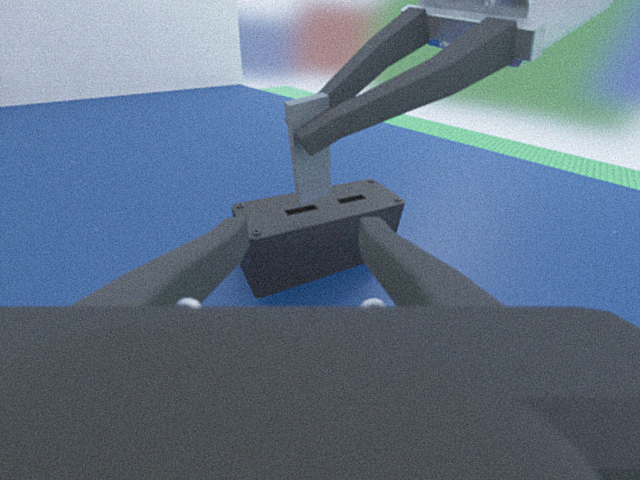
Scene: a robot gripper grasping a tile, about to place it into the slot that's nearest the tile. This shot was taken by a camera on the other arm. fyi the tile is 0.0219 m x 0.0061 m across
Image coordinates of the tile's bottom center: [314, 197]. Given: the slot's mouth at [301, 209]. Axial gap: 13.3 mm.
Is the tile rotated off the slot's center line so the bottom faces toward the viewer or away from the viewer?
away
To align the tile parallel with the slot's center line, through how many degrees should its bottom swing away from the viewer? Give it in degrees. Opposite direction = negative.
-8
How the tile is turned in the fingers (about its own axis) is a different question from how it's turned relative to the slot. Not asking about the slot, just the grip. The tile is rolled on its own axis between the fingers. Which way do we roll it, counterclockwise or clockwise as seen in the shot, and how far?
Clockwise, 7°
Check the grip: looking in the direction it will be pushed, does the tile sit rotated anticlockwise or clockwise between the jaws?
It sits rotated anticlockwise between the jaws.
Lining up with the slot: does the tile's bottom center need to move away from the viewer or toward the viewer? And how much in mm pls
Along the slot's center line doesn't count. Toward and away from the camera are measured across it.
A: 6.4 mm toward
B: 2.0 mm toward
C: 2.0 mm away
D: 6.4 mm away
D
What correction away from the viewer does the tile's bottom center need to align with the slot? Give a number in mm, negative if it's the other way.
6.4
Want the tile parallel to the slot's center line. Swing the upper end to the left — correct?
no
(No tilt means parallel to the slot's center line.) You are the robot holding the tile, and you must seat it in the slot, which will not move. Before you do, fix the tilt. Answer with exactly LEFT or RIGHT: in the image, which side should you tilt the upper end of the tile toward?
RIGHT
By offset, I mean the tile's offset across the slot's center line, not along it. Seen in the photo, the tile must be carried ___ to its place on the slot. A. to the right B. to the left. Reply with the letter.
B
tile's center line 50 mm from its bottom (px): [308, 119]
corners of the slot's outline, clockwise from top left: [283, 210], [313, 204], [318, 209], [288, 215]
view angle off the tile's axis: 53°
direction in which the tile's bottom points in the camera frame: [0.05, 0.71, 0.71]
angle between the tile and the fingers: 68°
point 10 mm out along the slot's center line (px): [301, 196]
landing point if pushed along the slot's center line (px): [312, 215]
